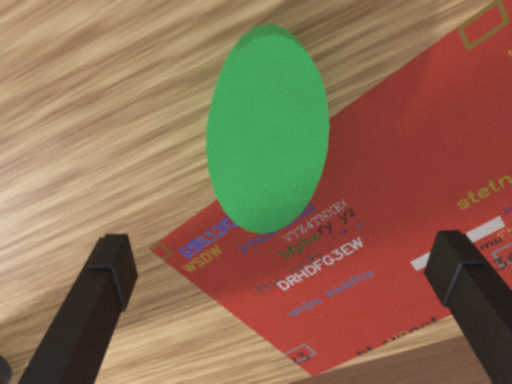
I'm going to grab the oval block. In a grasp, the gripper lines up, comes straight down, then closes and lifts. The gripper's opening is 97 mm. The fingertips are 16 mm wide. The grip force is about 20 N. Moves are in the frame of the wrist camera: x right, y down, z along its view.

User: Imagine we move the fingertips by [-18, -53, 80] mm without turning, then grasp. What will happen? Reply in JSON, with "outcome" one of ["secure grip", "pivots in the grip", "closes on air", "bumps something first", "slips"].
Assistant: {"outcome": "secure grip"}

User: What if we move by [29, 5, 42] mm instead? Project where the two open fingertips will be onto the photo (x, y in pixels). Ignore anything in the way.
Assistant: [232, 248] and [449, 246]

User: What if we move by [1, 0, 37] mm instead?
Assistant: [166, 240] and [390, 237]
